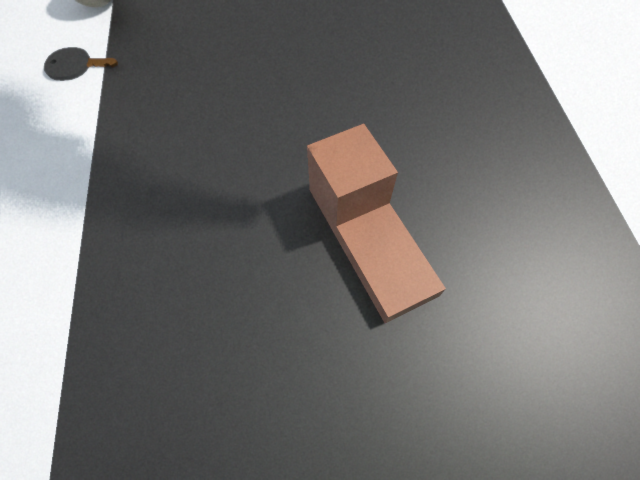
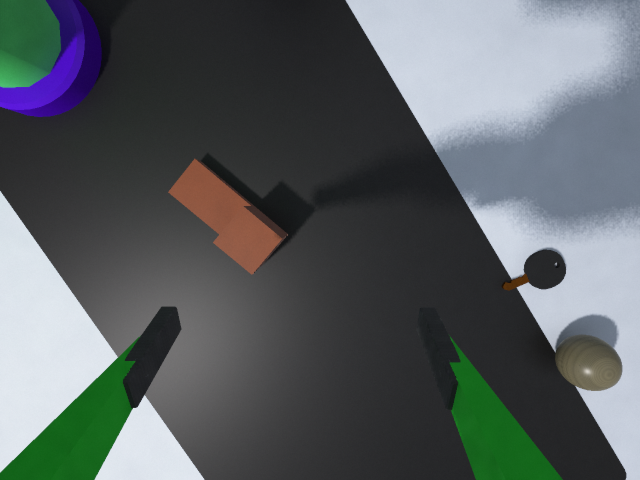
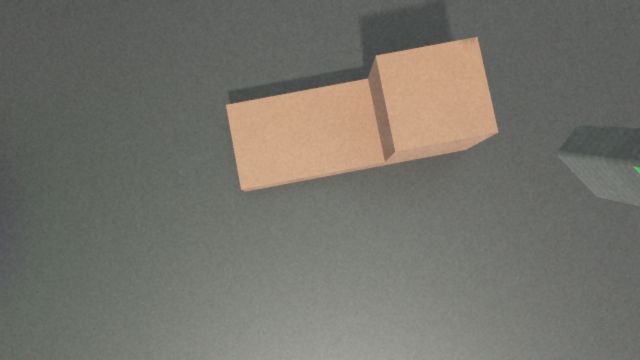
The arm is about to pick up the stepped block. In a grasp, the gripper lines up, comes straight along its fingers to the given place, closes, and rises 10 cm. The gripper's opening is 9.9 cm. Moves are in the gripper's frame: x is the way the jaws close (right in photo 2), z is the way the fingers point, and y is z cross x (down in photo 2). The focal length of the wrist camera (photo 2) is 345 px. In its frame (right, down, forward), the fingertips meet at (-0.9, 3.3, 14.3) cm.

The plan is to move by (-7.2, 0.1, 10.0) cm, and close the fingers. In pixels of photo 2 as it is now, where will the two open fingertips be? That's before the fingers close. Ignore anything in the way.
(130, 226) and (275, 226)

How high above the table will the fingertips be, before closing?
1.4 cm

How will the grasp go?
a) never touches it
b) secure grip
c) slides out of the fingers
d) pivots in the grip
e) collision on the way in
e

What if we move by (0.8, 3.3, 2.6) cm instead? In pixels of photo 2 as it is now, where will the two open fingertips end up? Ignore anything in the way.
(225, 338) and (413, 338)

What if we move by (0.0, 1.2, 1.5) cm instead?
(195, 318) and (406, 319)

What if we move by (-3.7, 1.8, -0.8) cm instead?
(92, 363) and (327, 365)

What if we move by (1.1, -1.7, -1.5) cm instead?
(185, 304) and (464, 305)
